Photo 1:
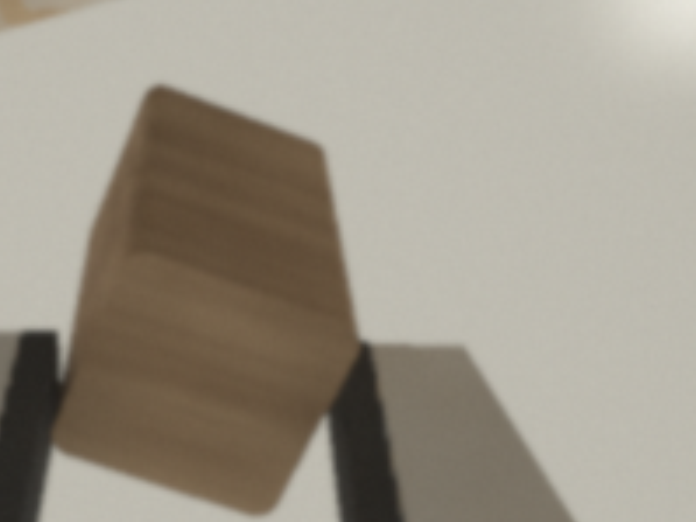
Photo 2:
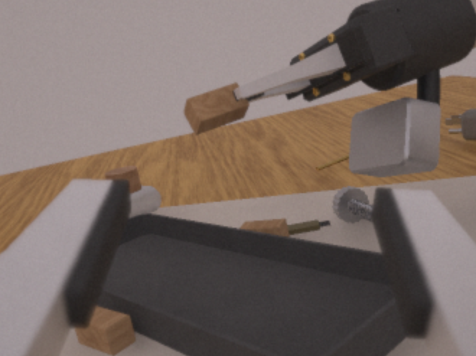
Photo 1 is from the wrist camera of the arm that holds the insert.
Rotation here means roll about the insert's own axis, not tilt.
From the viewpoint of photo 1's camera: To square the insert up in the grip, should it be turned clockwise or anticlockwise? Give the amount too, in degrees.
20.0° anticlockwise

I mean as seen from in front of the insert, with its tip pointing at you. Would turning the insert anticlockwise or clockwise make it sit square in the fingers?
clockwise

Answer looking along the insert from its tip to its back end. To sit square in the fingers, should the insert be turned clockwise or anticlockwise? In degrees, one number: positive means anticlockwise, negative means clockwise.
-20.0
